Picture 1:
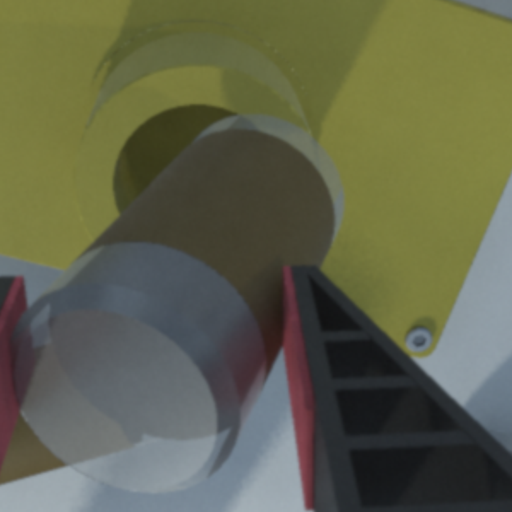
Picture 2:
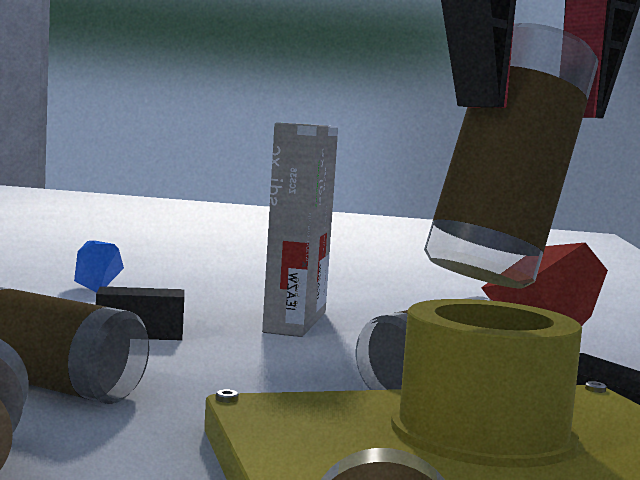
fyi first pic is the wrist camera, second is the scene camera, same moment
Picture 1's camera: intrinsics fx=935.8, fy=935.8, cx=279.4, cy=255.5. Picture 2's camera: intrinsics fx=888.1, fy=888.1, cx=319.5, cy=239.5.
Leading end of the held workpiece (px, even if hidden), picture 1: [263, 191]
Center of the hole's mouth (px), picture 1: [198, 187]
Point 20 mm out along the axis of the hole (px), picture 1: [198, 230]
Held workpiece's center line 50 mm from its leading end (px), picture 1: [149, 353]
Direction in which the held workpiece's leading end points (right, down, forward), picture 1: [0.26, -0.44, 0.86]
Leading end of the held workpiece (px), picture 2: [476, 273]
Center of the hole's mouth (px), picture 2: [493, 316]
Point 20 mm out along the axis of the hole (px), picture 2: [500, 238]
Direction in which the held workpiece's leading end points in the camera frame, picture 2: [-0.30, 0.95, -0.11]
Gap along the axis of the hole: 0.0121 m
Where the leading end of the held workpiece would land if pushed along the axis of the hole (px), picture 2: [471, 322]
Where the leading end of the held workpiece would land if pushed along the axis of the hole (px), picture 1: [259, 167]
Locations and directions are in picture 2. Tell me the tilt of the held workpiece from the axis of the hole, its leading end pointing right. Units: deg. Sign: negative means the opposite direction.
-11
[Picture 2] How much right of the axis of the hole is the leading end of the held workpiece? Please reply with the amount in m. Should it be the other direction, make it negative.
-0.0052
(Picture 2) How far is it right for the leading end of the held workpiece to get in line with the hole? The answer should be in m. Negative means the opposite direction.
+0.0052
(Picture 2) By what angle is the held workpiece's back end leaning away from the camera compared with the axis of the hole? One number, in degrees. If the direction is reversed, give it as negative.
+16
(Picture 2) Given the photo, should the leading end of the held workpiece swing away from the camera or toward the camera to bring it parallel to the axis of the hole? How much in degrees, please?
Away, 16 degrees
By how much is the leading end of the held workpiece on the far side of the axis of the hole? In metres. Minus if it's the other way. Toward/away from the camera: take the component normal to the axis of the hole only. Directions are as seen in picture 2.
-0.0100
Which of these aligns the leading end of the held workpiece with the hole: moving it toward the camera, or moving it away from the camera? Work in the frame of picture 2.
Away
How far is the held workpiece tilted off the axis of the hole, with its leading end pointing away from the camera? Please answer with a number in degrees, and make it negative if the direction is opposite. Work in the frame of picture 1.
-2
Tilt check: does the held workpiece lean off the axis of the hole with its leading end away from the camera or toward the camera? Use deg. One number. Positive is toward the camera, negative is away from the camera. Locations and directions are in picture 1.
+2
